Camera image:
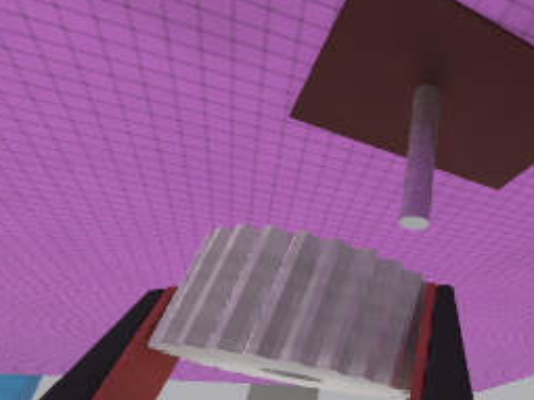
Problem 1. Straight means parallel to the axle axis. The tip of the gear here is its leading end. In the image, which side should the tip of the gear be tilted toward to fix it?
Left

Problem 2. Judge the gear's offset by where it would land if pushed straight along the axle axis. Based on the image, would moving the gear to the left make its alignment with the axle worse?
Yes

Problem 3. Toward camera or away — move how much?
32.5 mm away from the camera.

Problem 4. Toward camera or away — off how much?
32.5 mm toward the camera.

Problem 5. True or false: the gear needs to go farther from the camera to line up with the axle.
True
